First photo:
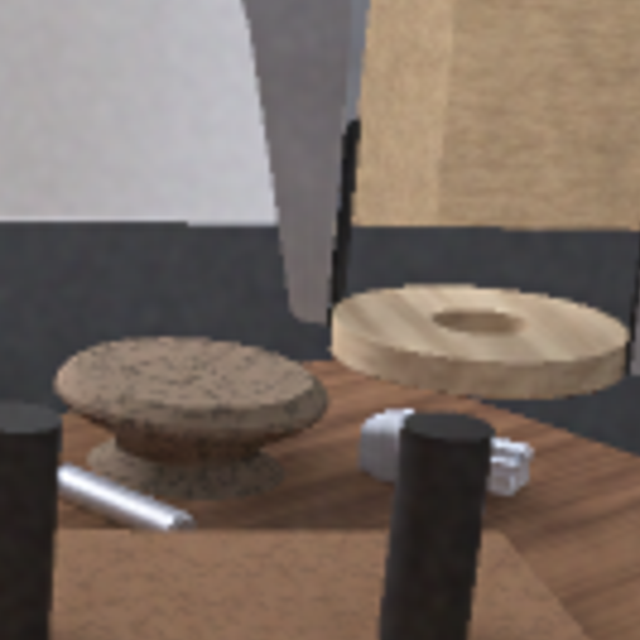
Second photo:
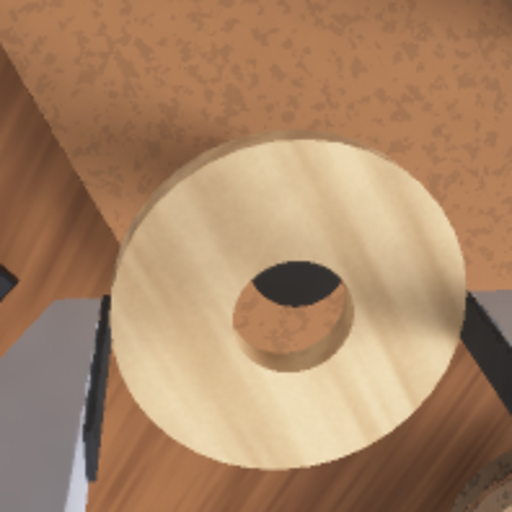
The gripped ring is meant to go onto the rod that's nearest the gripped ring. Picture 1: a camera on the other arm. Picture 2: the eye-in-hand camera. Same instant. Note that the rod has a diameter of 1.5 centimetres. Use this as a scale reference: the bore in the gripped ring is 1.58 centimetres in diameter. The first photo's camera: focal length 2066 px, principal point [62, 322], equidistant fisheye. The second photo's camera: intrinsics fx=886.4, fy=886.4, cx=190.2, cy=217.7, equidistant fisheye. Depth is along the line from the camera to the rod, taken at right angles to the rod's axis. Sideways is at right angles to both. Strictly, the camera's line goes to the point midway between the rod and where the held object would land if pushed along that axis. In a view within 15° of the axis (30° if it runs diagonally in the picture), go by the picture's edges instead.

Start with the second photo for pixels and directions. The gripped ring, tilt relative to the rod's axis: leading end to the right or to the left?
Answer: Left

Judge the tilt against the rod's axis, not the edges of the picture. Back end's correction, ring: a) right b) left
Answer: b

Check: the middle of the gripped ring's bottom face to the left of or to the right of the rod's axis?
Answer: Left

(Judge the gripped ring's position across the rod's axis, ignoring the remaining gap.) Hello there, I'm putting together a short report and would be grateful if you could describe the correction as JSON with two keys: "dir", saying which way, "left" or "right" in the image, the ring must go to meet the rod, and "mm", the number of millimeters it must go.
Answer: {"dir": "right", "mm": 3.5}
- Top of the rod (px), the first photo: [448, 425]
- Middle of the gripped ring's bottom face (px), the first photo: [478, 357]
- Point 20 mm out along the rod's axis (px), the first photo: [462, 302]
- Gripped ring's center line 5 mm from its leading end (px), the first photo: [480, 326]
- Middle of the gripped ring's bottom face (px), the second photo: [286, 300]
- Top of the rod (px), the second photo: [298, 260]
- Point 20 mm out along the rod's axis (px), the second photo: [322, 319]
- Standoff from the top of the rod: 11.5 mm
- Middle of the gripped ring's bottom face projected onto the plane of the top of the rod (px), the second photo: [275, 268]
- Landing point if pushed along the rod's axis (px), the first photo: [469, 426]
